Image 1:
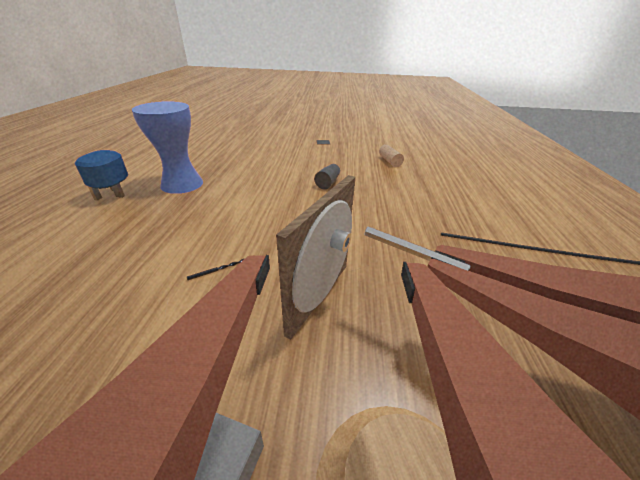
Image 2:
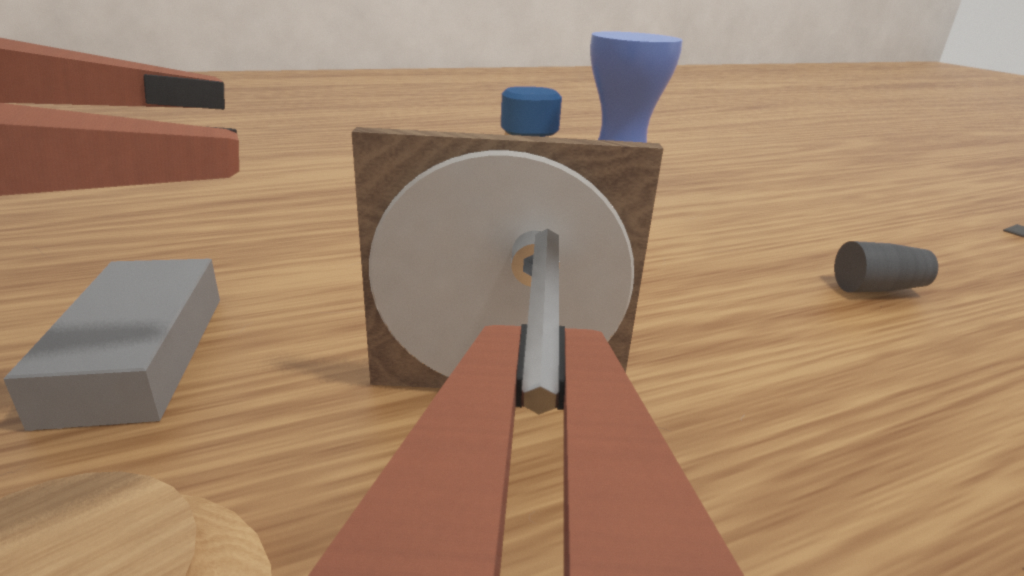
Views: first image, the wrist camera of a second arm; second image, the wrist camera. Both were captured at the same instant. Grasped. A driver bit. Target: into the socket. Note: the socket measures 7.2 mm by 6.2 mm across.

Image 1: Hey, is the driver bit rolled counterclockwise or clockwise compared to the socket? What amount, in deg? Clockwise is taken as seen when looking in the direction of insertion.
counterclockwise, 2°

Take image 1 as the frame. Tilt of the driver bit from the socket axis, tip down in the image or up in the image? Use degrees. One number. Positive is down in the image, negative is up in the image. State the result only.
-3

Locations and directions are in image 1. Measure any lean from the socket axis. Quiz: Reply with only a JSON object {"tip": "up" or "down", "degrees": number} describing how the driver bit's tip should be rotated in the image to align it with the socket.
{"tip": "down", "degrees": 3}

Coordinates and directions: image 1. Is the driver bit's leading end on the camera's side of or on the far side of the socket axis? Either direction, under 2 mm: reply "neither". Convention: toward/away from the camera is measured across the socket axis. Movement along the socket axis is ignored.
camera's side

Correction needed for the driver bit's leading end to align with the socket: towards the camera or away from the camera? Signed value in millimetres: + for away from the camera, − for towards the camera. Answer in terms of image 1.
6

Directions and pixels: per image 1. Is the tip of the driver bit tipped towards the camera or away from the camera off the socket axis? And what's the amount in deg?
away, 1°
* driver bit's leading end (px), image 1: [366, 230]
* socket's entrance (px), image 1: [347, 242]
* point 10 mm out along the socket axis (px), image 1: [362, 247]
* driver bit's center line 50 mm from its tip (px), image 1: [455, 265]
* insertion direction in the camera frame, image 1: [-0.87, -0.32, 0.39]
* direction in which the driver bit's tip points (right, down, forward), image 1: [-0.84, -0.36, 0.41]
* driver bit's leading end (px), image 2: [547, 240]
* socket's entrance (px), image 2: [535, 265]
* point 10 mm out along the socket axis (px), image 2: [536, 284]
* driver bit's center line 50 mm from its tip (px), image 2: [540, 374]
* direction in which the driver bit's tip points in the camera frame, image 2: [0.07, -0.49, 0.87]
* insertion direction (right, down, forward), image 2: [0.02, -0.47, 0.88]
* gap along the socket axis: 10 mm
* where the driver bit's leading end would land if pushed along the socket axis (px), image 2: [545, 223]
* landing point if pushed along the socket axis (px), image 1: [349, 225]

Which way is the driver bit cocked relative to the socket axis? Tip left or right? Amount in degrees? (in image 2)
right, 3°
